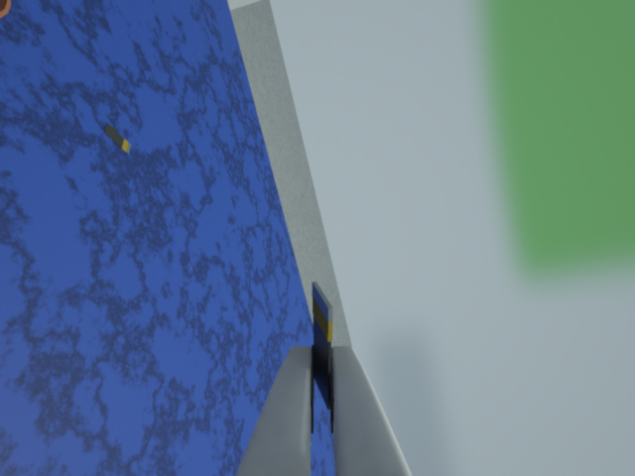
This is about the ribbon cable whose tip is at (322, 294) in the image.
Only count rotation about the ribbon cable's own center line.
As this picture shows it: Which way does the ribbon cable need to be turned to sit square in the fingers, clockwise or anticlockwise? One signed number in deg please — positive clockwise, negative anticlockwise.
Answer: 18
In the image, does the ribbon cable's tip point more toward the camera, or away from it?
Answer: toward
